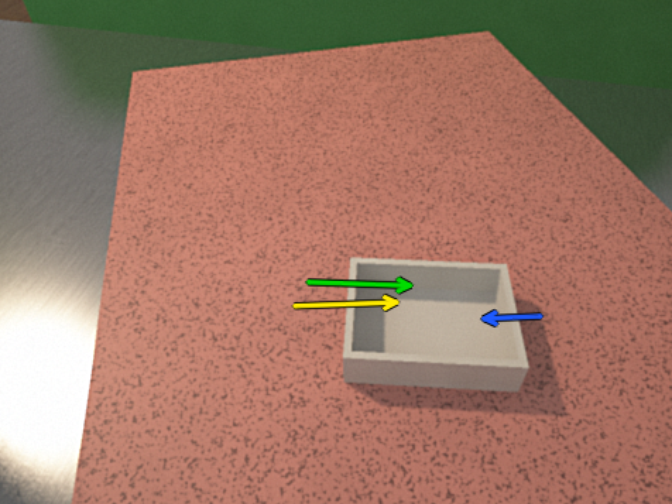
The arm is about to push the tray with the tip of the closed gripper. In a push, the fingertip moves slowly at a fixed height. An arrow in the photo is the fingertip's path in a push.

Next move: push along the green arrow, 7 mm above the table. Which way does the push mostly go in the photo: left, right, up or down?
right

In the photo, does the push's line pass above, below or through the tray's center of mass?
Above it

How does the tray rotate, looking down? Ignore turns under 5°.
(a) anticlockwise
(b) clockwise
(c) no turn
b
